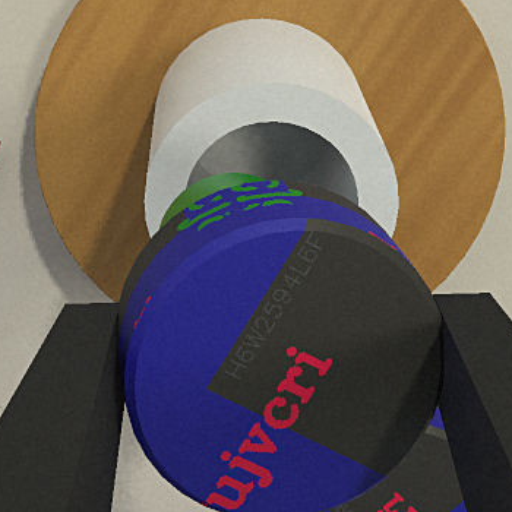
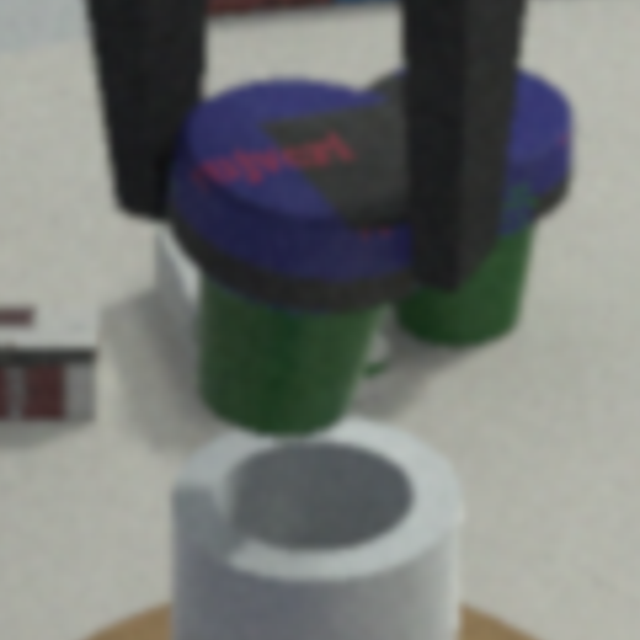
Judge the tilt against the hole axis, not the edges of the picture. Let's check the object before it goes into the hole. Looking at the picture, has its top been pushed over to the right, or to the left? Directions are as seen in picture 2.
Right
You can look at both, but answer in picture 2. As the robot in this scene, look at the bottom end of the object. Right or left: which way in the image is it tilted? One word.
left
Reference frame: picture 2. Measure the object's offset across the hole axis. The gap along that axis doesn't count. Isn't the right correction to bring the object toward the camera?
Yes
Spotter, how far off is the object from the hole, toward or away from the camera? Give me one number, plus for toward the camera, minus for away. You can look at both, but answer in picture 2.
-3 mm
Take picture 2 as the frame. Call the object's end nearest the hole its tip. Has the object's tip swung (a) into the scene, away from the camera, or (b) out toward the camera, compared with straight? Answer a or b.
a
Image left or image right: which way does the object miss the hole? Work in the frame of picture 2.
Image left
